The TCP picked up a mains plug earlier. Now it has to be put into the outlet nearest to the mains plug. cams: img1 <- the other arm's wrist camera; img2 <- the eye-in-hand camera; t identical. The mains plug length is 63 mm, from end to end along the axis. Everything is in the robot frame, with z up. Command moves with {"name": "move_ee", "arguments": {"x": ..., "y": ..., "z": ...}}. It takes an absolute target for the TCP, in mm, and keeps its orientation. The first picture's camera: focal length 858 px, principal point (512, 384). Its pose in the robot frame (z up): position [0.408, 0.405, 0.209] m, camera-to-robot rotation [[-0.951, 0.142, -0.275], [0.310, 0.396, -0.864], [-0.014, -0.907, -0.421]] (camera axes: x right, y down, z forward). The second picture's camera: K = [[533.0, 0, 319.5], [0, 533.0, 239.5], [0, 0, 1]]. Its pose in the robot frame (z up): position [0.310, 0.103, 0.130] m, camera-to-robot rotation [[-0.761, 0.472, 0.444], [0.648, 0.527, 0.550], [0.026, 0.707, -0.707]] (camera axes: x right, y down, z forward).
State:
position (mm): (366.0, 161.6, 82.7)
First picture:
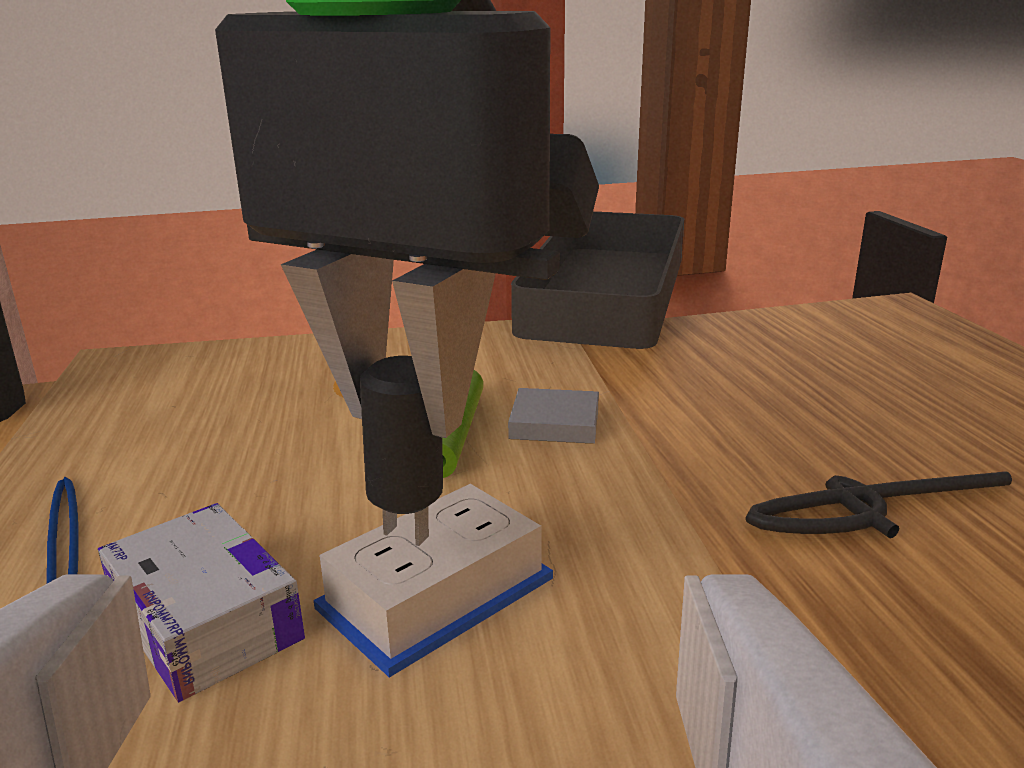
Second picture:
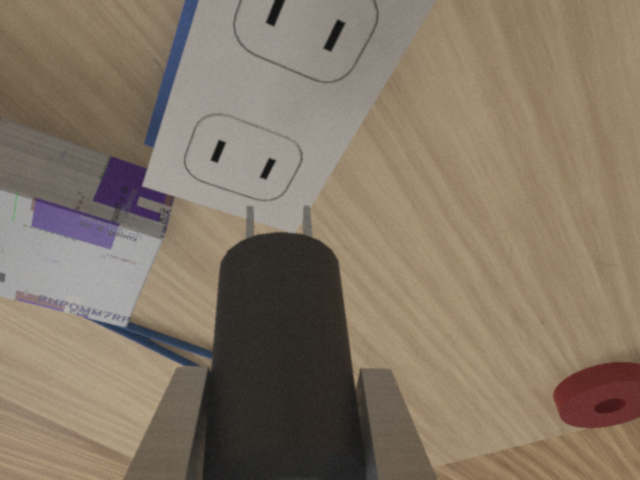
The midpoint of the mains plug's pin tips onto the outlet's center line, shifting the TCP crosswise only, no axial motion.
{"name": "move_ee", "arguments": {"x": 369.7, "y": 152.5, "z": 82.7}}
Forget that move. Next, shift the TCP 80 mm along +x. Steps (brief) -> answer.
Now at (366.0, 161.6, 82.7)
Move by (80.0, 0.0, 0.0)
x: 366.0 + 80.0 = 446.0
y: 161.6 + 0.0 = 161.6
z: 82.7 + 0.0 = 82.7
=> {"name": "move_ee", "arguments": {"x": 446.0, "y": 161.6, "z": 82.7}}
